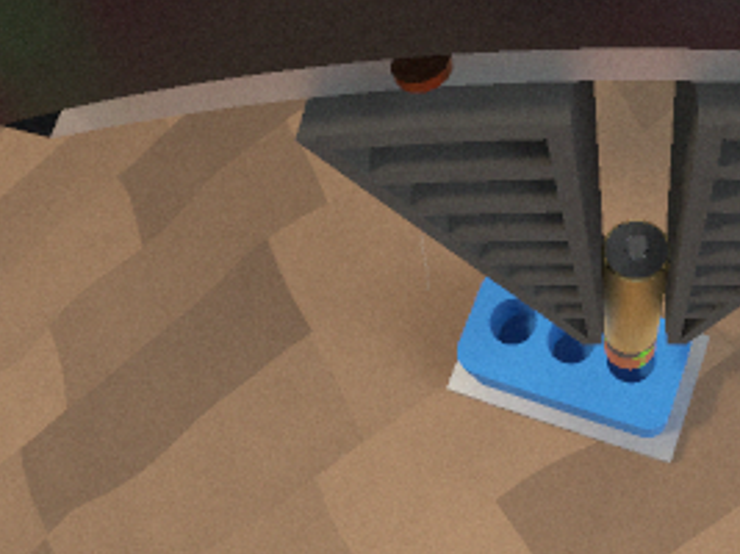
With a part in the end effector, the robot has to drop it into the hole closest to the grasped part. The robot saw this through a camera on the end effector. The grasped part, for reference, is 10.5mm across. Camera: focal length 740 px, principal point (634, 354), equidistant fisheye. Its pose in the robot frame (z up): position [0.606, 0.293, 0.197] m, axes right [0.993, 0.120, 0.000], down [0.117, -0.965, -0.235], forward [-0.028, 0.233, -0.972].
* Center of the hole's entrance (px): (631, 358)
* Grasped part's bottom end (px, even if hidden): (629, 345)
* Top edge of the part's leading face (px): (629, 322)
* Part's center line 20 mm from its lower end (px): (632, 308)
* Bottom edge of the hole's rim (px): (631, 383)
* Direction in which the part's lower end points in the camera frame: [-0.03, 0.31, 0.95]
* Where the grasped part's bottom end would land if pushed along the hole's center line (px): (630, 373)
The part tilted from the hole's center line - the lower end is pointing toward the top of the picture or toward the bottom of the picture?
Down
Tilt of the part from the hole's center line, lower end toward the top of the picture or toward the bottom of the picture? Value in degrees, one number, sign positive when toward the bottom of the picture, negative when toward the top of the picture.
5
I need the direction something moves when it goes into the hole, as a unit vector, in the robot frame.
[0.00, 0.00, -1.00]
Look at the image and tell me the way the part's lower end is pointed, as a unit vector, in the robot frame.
[-0.02, -0.09, -1.00]
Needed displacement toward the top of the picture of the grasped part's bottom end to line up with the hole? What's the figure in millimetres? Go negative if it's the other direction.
4
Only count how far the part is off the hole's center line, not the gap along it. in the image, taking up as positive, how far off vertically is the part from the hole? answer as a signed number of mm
-4 mm
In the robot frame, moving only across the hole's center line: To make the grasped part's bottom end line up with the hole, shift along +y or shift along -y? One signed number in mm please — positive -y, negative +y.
-4
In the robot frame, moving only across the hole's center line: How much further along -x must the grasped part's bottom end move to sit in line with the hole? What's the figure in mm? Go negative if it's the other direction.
0
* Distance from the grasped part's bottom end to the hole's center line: 4 mm
